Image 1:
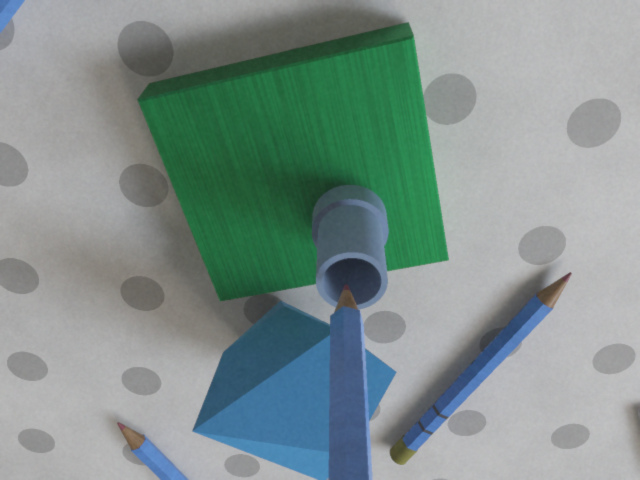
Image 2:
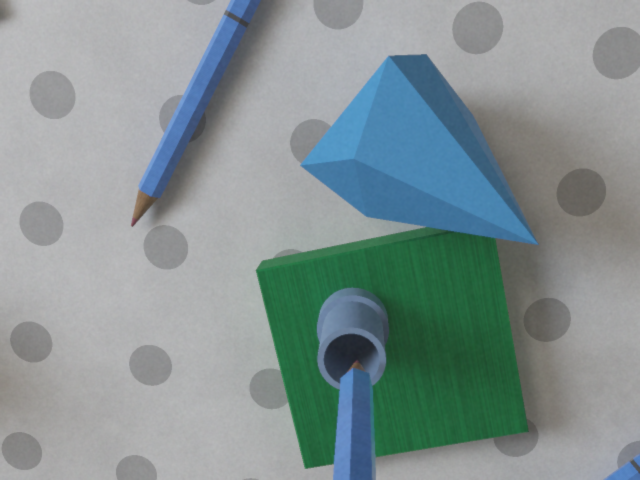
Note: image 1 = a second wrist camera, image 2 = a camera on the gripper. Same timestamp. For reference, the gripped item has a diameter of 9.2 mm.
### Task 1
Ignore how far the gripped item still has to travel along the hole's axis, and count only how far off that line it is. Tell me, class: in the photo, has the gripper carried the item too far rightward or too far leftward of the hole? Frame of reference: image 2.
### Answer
It has carried it too far rightward.
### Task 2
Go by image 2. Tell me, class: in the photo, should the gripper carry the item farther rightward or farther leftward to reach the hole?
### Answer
It should carry it farther leftward.
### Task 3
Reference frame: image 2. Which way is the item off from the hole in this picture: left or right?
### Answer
right
